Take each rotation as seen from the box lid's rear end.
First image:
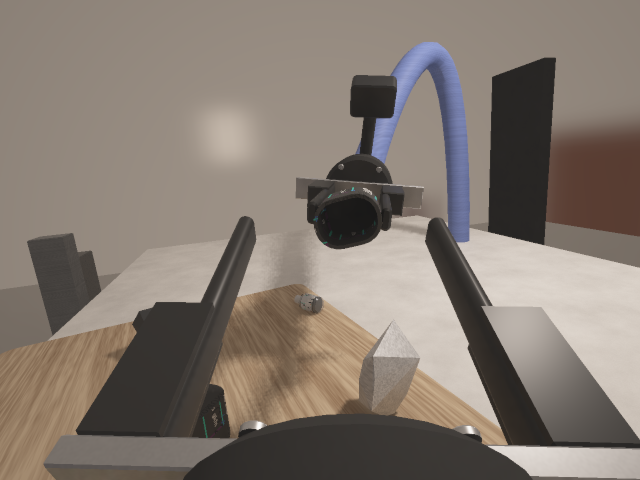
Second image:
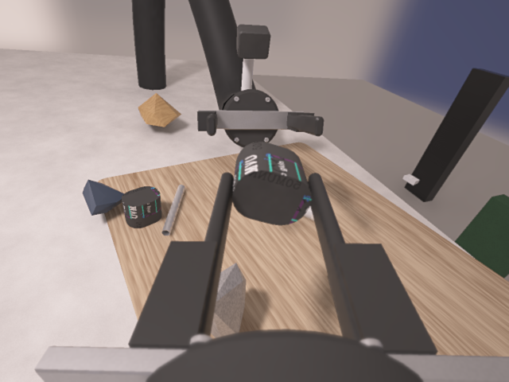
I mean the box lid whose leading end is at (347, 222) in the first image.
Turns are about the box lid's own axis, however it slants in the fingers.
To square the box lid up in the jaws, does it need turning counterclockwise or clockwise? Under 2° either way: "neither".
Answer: counterclockwise
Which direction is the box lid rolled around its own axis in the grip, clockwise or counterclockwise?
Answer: clockwise
